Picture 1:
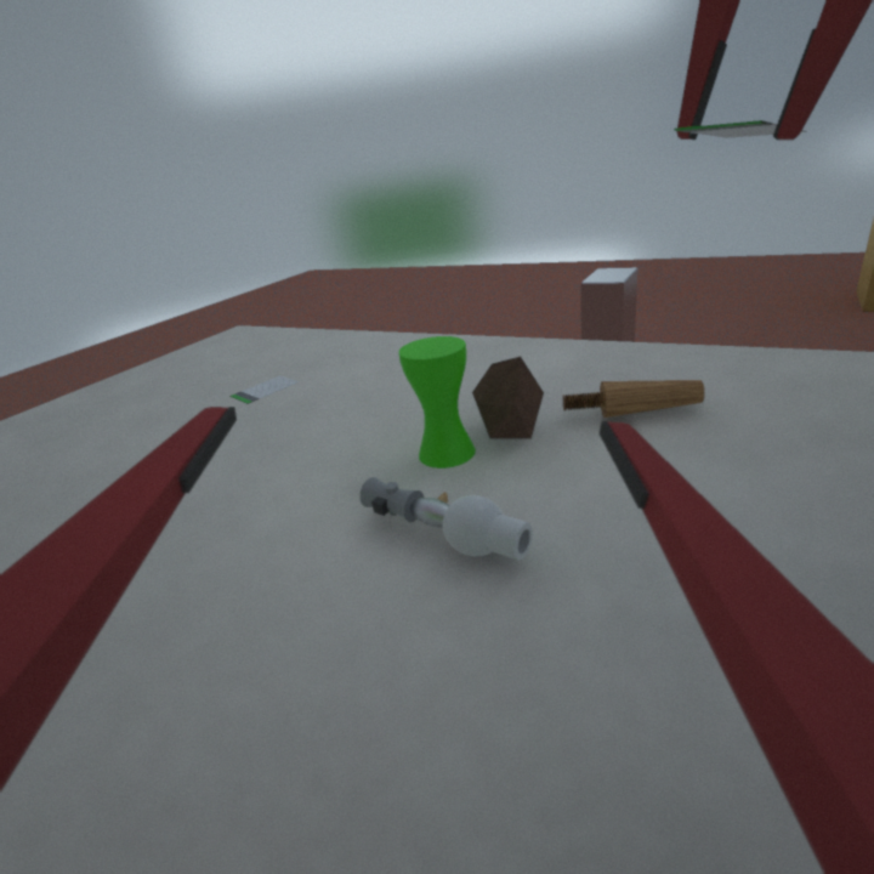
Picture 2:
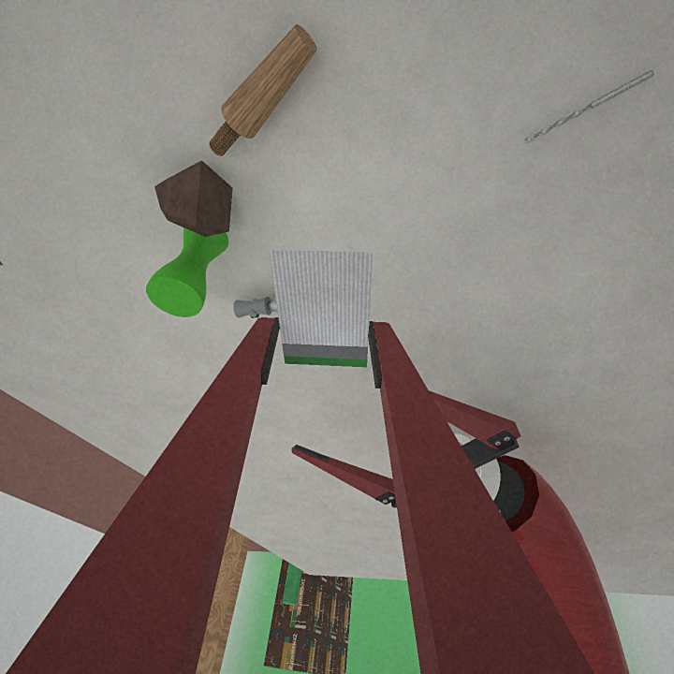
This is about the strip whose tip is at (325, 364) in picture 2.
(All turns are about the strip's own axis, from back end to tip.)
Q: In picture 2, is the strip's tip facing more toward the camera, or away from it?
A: away
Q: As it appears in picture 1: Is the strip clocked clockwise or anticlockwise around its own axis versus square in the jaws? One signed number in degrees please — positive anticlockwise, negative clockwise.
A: 4
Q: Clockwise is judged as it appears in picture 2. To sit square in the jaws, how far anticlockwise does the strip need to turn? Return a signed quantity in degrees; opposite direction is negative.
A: 4
